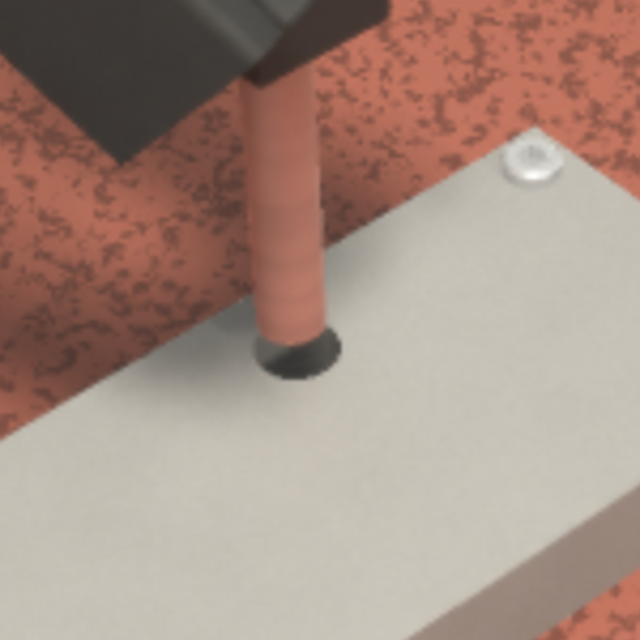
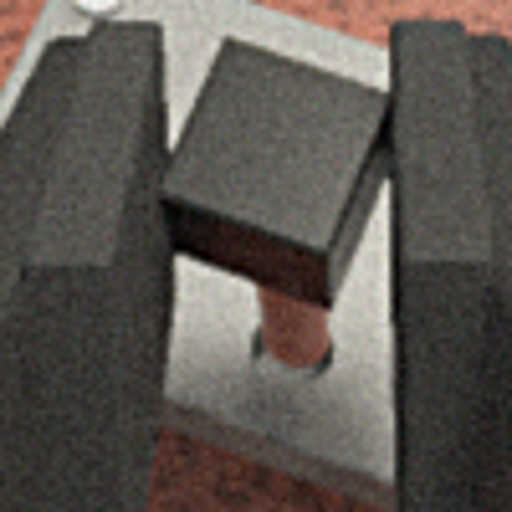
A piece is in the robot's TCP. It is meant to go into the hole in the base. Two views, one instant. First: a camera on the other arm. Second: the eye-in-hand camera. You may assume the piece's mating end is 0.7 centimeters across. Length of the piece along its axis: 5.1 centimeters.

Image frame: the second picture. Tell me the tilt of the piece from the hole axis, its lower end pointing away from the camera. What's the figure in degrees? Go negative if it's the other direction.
0
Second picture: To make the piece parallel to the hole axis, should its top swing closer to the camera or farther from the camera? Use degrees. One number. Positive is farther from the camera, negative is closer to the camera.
0
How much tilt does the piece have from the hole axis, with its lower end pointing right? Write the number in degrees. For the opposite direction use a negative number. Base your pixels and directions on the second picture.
0
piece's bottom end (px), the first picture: [291, 320]
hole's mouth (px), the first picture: [297, 348]
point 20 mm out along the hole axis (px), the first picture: [287, 197]
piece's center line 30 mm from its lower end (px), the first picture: [276, 81]
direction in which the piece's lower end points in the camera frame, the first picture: [0.04, 0.66, 0.75]
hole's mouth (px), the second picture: [291, 347]
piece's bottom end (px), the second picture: [297, 335]
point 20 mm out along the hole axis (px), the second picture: [284, 286]
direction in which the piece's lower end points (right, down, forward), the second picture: [-0.02, 0.34, 0.94]
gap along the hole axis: 4.6 mm
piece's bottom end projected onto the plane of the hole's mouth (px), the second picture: [298, 348]
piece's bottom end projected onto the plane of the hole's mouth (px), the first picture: [293, 353]
